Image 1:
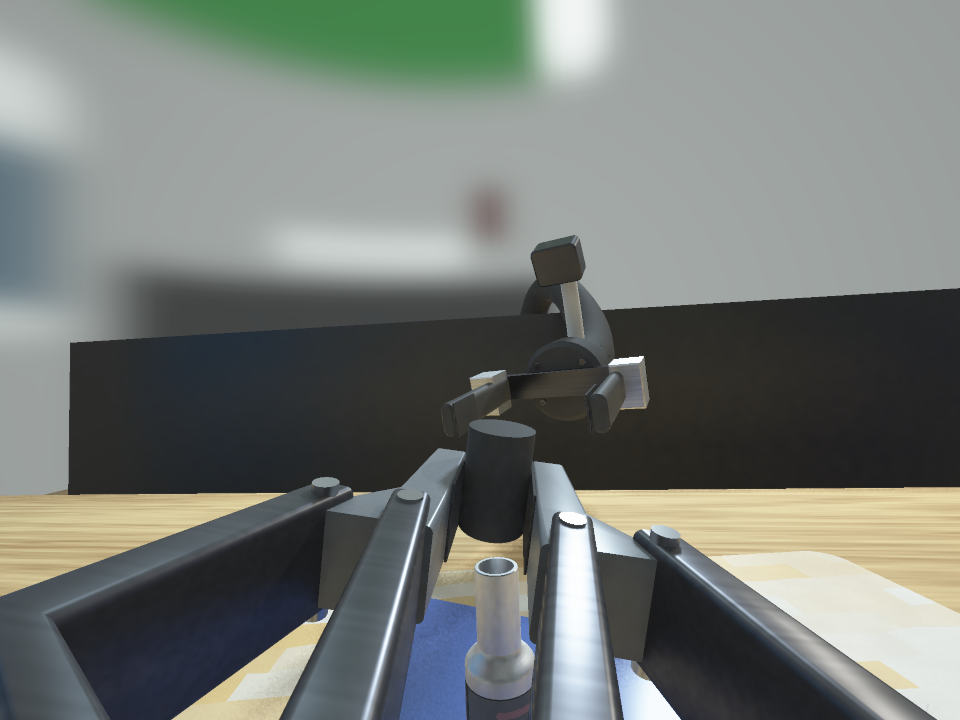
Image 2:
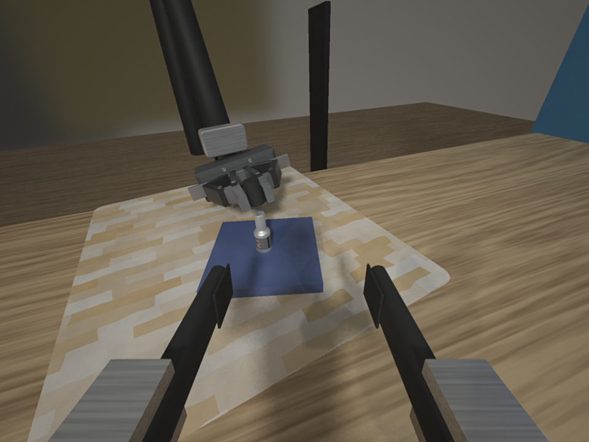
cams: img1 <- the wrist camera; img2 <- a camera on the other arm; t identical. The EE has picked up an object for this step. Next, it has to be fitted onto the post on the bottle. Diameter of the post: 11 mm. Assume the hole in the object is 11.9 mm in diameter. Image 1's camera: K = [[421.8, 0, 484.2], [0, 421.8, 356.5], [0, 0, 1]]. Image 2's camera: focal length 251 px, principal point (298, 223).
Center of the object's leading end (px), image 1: (490, 526)
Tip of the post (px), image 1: (496, 565)
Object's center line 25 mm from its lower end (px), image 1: (502, 427)
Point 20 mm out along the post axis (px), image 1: (492, 485)
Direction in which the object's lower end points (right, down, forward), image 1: [-0.11, 0.99, 0.08]
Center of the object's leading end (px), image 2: (258, 203)
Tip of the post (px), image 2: (259, 213)
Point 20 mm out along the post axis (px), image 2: (256, 195)
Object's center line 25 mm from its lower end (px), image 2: (249, 180)
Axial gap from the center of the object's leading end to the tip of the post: 10.5 mm
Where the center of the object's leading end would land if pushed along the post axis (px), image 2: (259, 212)
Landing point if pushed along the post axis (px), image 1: (492, 570)

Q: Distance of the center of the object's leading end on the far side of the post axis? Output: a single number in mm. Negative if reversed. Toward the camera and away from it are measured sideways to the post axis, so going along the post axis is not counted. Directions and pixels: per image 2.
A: +2.4

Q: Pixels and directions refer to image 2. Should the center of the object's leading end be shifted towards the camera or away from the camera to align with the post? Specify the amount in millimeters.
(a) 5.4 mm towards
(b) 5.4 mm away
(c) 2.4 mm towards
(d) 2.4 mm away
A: c

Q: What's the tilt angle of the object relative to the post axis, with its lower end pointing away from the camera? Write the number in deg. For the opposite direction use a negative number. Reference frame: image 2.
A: -5

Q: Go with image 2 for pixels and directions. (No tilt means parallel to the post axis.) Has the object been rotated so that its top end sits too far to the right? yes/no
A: no

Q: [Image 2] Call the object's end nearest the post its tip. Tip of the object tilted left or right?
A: Right

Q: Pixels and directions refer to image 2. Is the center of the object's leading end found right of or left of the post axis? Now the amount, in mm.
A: Right, 0.3 mm

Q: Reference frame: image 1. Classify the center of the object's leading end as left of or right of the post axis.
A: Left

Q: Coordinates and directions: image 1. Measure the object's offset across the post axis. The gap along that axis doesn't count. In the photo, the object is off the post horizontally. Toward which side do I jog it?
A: The right side

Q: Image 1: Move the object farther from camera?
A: Yes

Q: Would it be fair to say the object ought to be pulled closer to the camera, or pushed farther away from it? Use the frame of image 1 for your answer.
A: pushed

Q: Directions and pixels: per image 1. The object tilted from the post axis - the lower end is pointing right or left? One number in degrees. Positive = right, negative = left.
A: -9
